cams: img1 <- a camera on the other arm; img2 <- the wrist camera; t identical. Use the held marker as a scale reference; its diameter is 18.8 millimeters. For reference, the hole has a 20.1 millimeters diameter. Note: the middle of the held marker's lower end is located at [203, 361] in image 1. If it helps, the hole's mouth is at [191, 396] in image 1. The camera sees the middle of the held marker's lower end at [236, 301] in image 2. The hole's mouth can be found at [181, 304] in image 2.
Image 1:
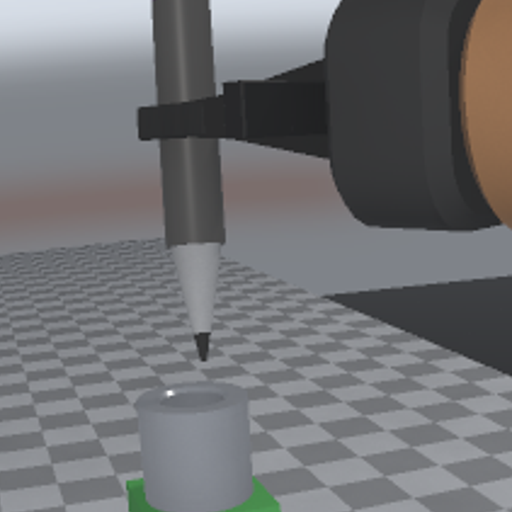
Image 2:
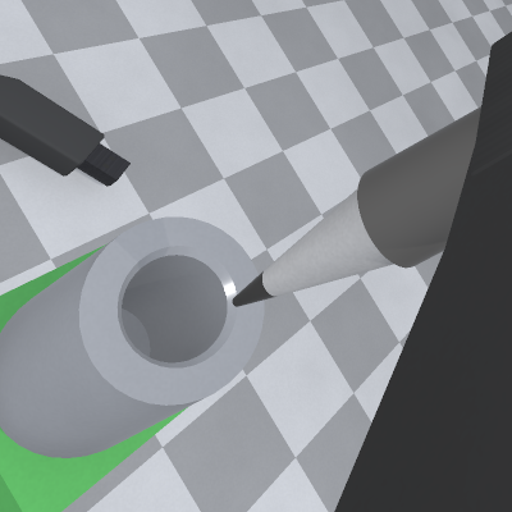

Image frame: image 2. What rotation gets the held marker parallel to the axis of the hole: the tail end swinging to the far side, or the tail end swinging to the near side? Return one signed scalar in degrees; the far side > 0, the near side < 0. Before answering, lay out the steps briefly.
If it were straight, the held marker would be seen about 37° from end-on
It's seen about 48° from end-on
Its tail end leans 48 - 37 = 11° to the far side, so its leading end points to the near side
Answer: -11
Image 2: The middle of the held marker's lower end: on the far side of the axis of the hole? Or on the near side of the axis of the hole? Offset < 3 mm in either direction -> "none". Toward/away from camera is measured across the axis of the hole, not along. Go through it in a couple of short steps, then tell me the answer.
Image 2: leading end at [236, 301], hole at [181, 304]
Image 1: leading end at [203, 361], hole at [191, 396]
Let g be the gap along the axis, d the offset away from image 2's camera, and s the offset downward in image 2
s ≈ 5.0 mm
In image 2 it looks 7.4 mm out along the axis: 0.56 g + 0.83 d - 0.02 s = 7.4
In image 1 it looks 10.6 mm out along the axis: 0.96 g + 0.28 d + 0.05 s = 10.6
Solving: g = 10.1 mm, d = 2.2 mm
Answer: none
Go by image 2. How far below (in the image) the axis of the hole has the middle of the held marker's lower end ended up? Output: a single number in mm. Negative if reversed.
+5.0
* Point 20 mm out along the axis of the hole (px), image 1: [187, 334]
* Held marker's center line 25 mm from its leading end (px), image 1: [198, 281]
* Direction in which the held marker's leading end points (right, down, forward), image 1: [0.07, 1.00, 0.07]
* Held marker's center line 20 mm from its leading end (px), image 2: [320, 255]
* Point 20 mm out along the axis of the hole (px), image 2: [247, 263]
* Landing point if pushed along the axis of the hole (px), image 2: [203, 321]
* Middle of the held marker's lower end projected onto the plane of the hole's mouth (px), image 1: [206, 393]
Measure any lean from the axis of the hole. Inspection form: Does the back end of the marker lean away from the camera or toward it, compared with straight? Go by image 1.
The back end leans 11° away from the camera.
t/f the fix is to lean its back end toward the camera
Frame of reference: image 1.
true
